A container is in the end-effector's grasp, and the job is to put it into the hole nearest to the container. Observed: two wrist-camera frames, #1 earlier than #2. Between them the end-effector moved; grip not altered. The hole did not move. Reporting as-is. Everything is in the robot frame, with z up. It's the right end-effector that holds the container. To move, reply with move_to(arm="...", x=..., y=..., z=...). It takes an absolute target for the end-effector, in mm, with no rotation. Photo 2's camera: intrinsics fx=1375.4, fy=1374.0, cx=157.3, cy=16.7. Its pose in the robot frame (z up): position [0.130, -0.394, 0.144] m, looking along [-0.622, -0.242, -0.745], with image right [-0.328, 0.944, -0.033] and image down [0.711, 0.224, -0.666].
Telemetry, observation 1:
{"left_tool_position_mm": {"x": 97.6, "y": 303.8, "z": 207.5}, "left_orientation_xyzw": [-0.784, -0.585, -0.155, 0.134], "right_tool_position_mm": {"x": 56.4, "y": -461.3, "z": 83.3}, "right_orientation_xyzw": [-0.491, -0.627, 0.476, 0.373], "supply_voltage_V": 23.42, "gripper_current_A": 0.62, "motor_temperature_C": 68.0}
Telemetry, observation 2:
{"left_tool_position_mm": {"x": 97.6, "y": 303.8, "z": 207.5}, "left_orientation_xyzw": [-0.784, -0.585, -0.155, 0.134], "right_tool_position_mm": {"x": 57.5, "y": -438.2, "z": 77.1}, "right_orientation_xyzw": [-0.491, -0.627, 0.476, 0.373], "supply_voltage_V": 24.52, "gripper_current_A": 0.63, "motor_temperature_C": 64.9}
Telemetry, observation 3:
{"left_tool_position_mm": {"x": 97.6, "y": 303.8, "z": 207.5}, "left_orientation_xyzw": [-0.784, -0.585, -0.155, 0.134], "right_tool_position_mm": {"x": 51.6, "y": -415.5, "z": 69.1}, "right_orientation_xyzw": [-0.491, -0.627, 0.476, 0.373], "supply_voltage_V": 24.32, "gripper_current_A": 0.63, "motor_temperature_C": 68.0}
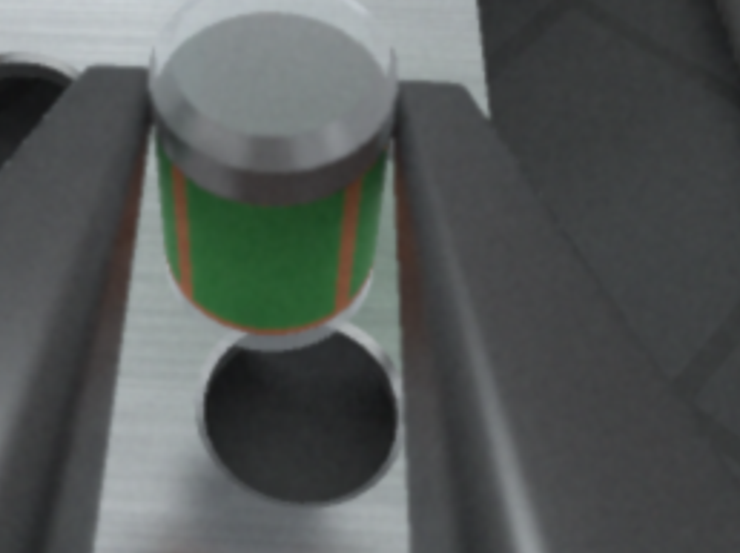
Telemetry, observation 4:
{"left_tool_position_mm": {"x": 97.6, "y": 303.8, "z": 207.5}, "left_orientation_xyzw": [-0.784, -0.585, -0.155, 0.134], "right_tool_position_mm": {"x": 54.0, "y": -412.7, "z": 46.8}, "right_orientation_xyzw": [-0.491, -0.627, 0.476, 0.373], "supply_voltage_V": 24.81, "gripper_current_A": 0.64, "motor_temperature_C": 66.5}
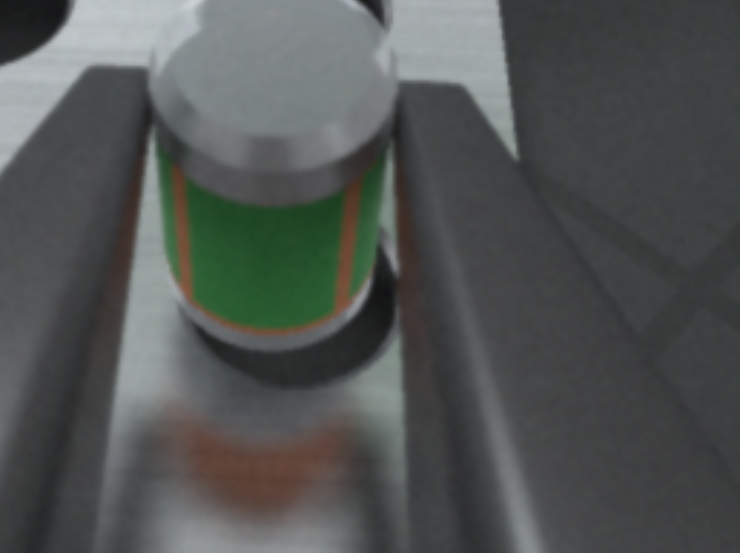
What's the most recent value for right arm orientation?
[-0.491, -0.627, 0.476, 0.373]

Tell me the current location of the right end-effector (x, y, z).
{"x": 54.0, "y": -412.7, "z": 46.8}
